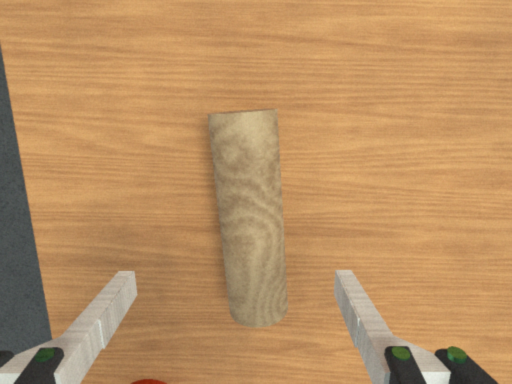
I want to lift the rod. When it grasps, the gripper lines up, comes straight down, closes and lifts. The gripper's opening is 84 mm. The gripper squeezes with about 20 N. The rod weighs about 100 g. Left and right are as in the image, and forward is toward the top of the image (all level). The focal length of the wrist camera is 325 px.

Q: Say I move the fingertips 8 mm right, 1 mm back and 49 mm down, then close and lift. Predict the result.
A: The fingers miss it, and close on air.

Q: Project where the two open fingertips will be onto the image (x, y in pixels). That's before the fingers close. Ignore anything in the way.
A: (180, 237) and (328, 236)

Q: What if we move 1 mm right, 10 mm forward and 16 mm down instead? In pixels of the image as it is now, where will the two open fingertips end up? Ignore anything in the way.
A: (148, 244) and (330, 243)

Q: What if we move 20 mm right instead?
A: (182, 282) and (380, 282)
